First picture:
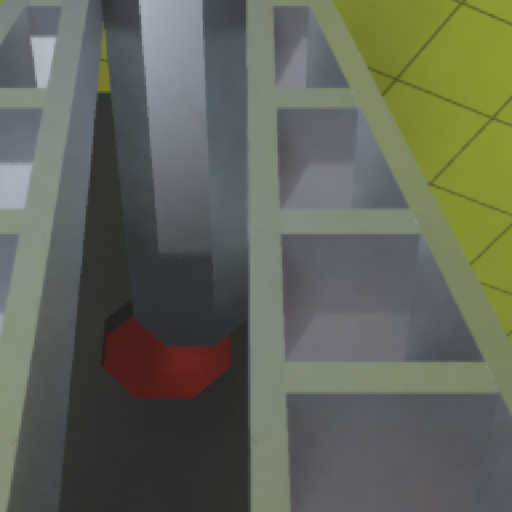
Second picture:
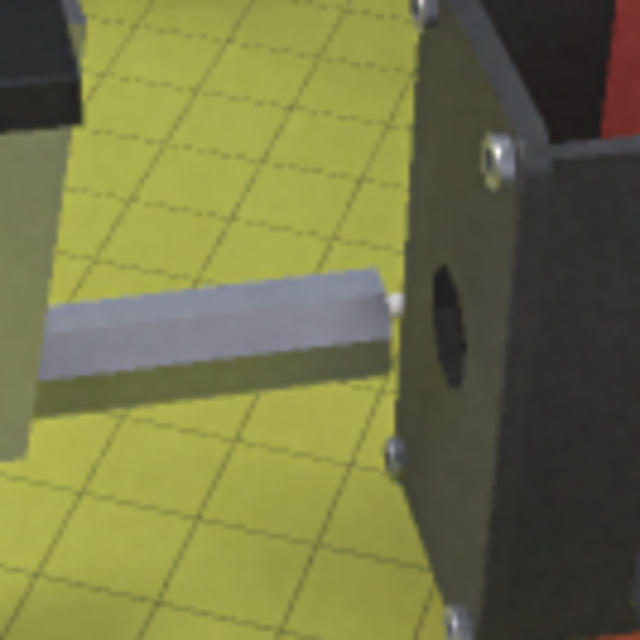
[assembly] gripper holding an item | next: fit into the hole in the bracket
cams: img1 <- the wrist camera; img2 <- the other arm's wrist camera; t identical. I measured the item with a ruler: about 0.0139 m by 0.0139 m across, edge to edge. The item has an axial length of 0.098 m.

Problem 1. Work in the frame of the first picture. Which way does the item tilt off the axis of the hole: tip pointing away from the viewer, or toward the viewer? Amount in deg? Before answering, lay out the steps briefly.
If it were straight, the item would be seen about 36° from end-on
It's seen about 36° from end-on
Its back end leans 36 - 36 = 0°
So: 0°

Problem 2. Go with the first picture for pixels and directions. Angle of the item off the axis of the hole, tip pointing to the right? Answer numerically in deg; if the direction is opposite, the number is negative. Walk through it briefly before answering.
Tip at x=192, y=296
30 mm back along its center line: x=183, y=125
If it were straight, that would be at x=184, y=125
The difference has a component of 1.8 px to the left
At about 9.35 px/mm, that's 1.8 / 9.35 = 0.2 mm
Its back end leans asin(0.2 / 30) = 0° that way
So: 0

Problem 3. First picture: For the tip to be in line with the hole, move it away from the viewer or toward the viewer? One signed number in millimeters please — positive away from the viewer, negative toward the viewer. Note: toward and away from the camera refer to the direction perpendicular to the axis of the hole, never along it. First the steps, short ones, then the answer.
The first picture: tip at x=192, y=296, hole at x=167, y=342
The second picture: tip at x=379, y=322, hole at x=448, y=327
Let g be the gap along the axis, d the offset away from the first picture's camera, and s the offset to the right in the first picture
s ≈ 3.4 mm
In the first picture it looks 5.0 mm out along the axis: 0.57 g + 0.82 d - 0.01 s = 5.0
In the second picture it looks 8.9 mm out along the axis: 0.97 g + 0.13 d + 0.19 s = 8.9
Solving: g = 8.5 mm, d = 0.2 mm
So: -0.2
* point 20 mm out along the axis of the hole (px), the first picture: x=160, y=240
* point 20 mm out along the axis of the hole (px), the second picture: x=298, y=344
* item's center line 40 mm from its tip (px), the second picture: x=77, y=359
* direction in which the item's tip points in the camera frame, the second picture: [0.98, -0.12, 0.16]
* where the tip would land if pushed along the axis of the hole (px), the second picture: x=441, y=315
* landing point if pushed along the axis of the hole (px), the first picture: x=194, y=338
